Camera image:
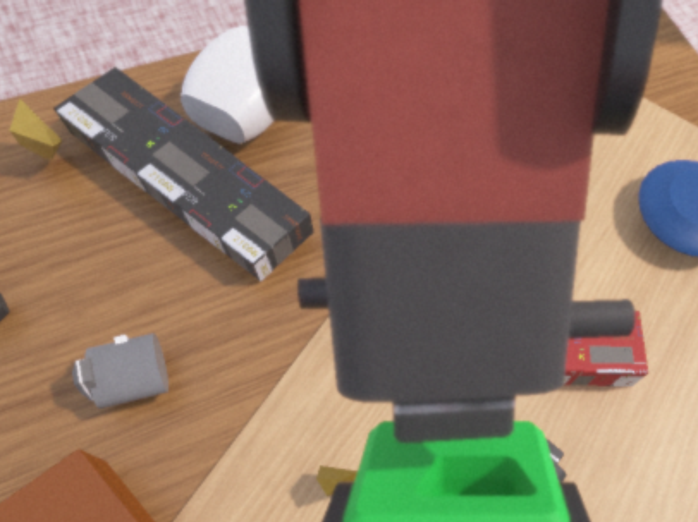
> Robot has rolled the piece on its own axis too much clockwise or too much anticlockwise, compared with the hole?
anticlockwise
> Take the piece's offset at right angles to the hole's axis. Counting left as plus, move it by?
-4 mm
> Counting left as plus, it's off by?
4 mm
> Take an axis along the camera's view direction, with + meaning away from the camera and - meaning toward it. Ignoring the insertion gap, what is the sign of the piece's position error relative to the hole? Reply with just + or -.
+
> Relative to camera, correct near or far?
Near
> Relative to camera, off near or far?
Far
